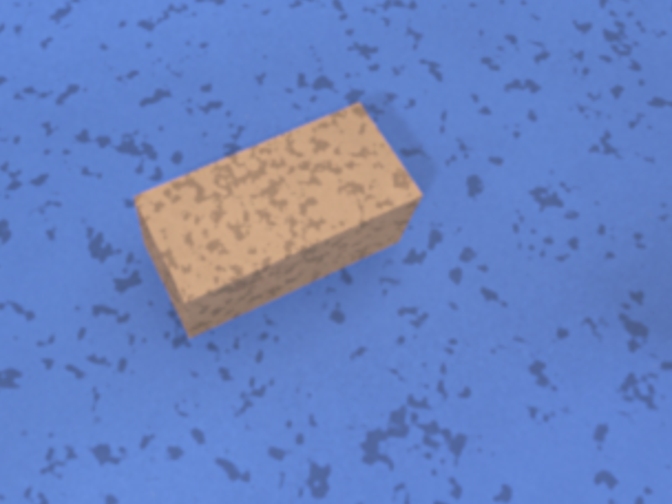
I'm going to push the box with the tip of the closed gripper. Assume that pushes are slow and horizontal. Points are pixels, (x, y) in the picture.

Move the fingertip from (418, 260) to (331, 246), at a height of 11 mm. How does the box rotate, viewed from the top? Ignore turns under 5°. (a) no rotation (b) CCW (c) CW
b
